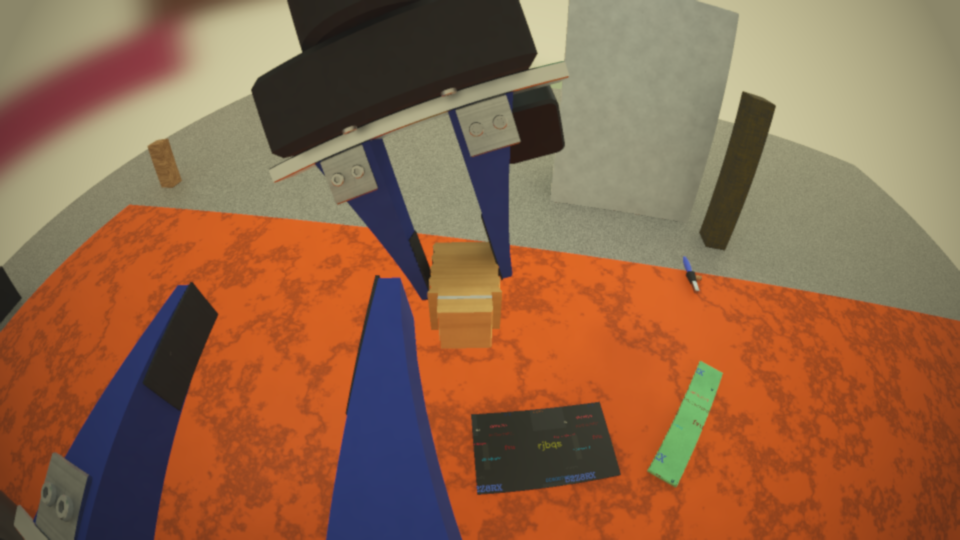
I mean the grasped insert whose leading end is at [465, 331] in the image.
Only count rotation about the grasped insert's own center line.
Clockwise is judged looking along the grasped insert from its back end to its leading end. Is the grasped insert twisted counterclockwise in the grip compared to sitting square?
Yes
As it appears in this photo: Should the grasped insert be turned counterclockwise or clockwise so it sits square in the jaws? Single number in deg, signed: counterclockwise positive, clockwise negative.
18
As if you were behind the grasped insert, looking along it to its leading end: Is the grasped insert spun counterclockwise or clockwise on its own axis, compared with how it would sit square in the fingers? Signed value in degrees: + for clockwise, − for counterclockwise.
-18
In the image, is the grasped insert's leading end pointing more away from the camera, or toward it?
Toward
